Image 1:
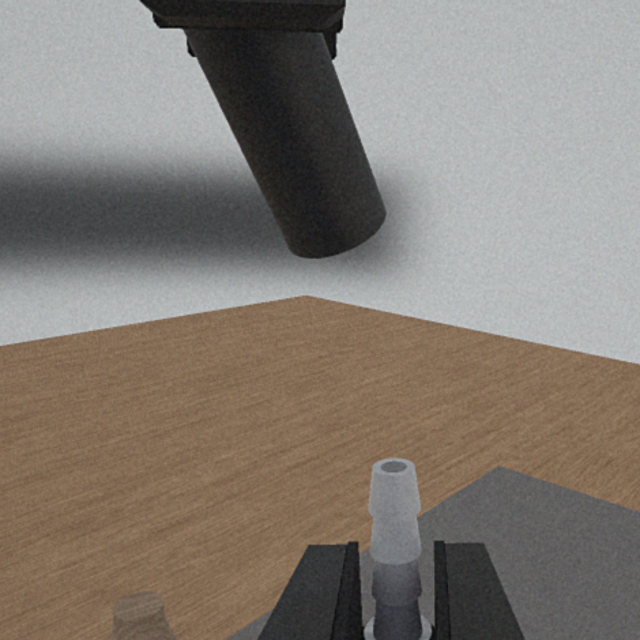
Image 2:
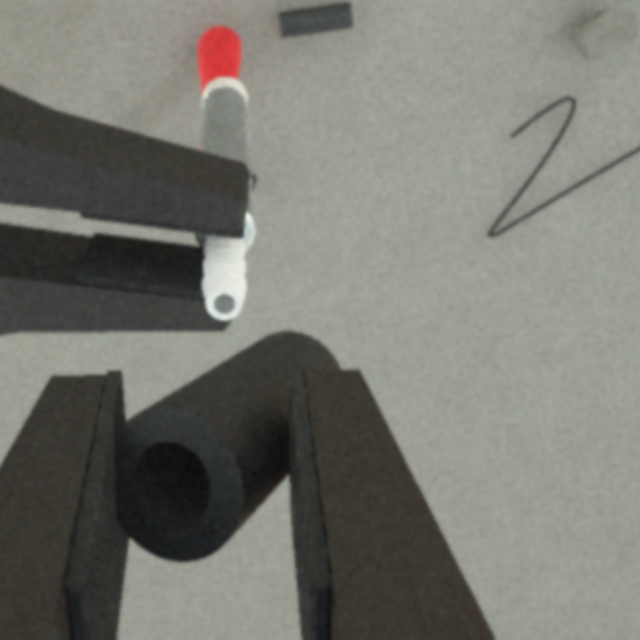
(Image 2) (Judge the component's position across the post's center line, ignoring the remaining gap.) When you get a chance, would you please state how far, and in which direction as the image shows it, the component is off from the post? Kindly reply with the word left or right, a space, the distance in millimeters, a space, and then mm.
right 7.9 mm
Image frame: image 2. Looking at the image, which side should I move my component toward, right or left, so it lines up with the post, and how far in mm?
Left, 7.9 mm
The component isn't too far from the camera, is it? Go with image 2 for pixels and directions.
No, it isn't.
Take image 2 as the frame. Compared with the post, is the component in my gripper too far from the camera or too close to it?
It's too close to the camera.
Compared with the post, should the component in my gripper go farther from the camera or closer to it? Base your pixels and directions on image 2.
It should go farther from the camera.
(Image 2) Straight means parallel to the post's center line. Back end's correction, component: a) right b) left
a
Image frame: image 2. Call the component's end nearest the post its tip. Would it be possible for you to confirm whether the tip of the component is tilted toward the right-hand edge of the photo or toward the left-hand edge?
It is tilted toward the right-hand edge.
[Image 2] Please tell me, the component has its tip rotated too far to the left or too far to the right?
Too far to the right.
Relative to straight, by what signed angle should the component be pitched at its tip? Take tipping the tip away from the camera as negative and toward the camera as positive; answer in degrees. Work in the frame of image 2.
+21°
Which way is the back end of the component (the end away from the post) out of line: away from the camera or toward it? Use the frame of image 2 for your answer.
Toward it
